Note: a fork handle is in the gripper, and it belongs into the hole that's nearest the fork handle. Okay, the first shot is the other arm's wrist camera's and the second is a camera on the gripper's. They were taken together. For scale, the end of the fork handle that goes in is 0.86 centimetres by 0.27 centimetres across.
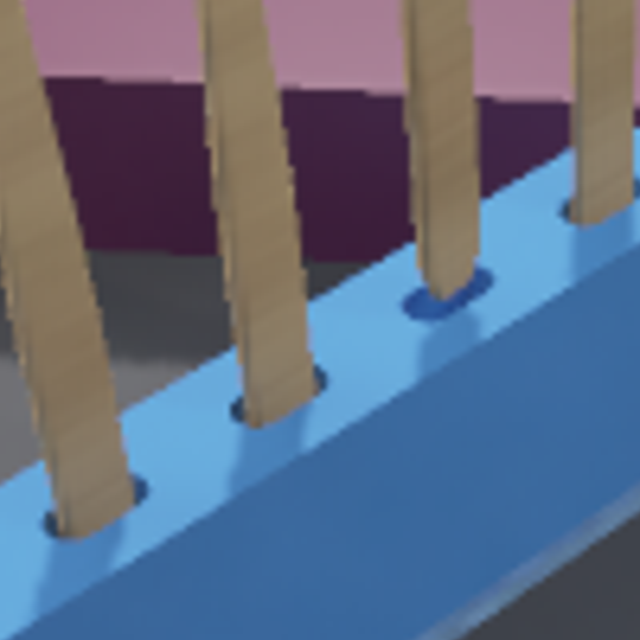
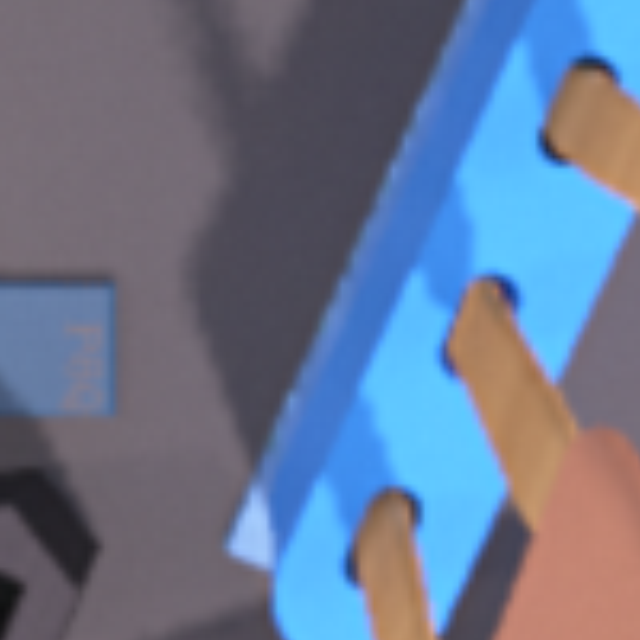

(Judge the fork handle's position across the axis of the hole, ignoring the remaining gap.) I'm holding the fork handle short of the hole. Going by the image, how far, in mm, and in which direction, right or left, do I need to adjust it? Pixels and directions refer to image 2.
1.4 mm, right

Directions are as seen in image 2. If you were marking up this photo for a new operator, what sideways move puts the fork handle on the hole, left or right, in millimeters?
Right, 1.4 mm

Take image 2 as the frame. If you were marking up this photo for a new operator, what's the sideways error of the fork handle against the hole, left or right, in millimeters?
Left, 1.4 mm

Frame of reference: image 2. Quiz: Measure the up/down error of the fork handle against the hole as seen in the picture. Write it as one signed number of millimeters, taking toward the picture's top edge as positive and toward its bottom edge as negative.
+2.1 mm
